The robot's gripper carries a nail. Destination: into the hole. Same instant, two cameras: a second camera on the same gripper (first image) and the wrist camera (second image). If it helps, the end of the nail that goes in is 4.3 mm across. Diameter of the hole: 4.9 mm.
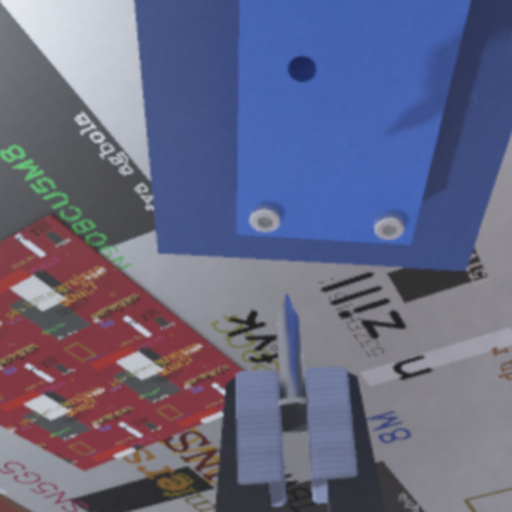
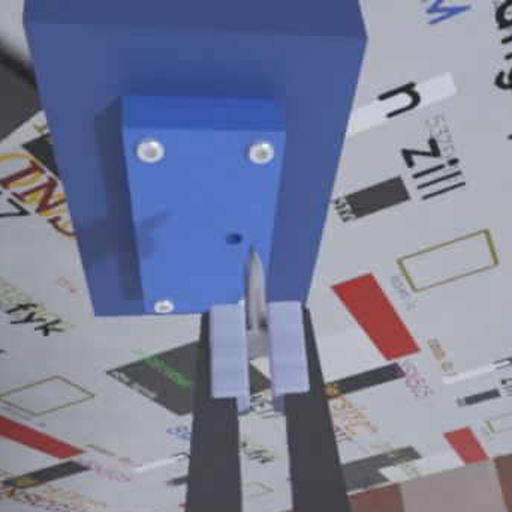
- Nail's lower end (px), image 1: [286, 294]
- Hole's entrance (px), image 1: [302, 69]
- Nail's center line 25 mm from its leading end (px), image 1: [294, 412]
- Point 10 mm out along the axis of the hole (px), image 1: [303, 107]
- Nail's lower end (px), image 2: [251, 245]
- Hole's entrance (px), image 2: [233, 239]
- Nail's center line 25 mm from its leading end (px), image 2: [257, 341]
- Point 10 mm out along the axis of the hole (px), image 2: [236, 269]
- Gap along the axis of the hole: 24.5 mm
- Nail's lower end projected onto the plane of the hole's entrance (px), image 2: [242, 162]
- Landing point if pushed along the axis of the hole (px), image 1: [285, 200]
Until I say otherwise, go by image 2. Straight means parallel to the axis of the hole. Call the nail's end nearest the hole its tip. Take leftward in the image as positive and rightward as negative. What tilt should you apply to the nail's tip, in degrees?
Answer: 2°
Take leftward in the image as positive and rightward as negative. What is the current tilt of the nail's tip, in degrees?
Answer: -2°
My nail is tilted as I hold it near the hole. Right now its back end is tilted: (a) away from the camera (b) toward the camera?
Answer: b
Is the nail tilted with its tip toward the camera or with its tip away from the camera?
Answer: It's tilted 2° with its tip away from the camera.
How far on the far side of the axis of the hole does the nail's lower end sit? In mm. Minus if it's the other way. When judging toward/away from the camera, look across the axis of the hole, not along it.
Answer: -28.5
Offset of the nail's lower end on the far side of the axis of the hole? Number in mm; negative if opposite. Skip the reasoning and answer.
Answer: -28.5
